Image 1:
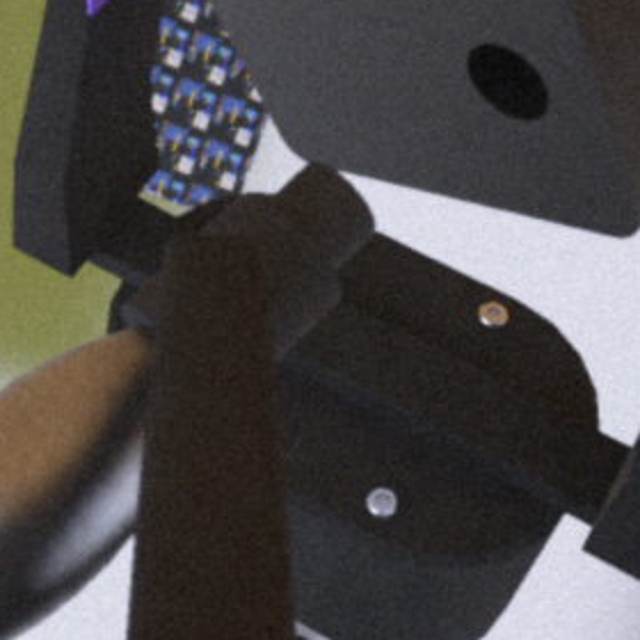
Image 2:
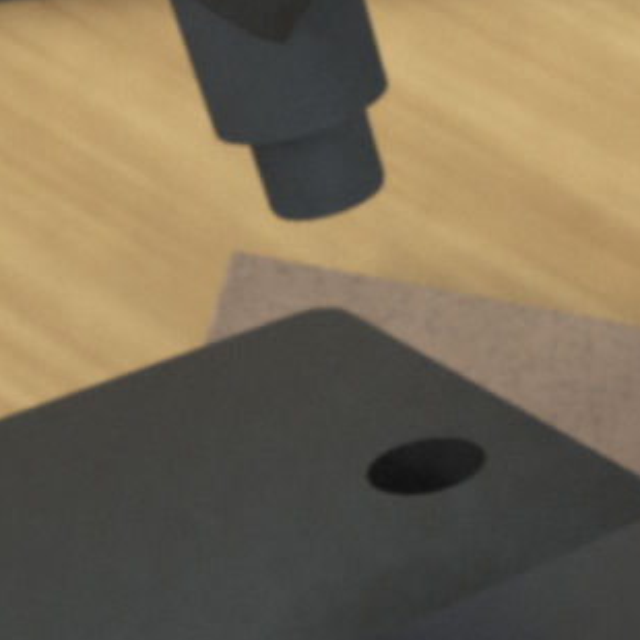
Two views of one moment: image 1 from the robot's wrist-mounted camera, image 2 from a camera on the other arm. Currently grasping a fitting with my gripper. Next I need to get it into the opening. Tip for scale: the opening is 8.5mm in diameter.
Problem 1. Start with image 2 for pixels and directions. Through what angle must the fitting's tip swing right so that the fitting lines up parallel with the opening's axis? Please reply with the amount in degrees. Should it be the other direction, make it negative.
-6

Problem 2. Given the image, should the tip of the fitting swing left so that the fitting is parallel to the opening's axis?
yes

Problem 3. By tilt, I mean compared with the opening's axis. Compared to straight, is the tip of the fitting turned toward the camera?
No

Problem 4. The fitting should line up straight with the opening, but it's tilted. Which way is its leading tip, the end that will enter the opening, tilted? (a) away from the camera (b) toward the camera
a
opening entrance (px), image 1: (507, 82)
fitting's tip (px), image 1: (341, 197)
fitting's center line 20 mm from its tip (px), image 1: (167, 365)
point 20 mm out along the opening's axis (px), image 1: (368, 239)
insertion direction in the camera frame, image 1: [0.64, -0.71, 0.30]
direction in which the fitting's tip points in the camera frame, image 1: [0.70, -0.68, 0.21]
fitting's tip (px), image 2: (328, 195)
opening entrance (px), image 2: (425, 465)
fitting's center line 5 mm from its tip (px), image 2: (306, 124)
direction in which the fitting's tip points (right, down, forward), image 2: [0.25, 0.82, 0.52]
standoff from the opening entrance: 20 mm
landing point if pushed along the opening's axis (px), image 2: (381, 455)
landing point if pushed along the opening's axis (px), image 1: (480, 45)
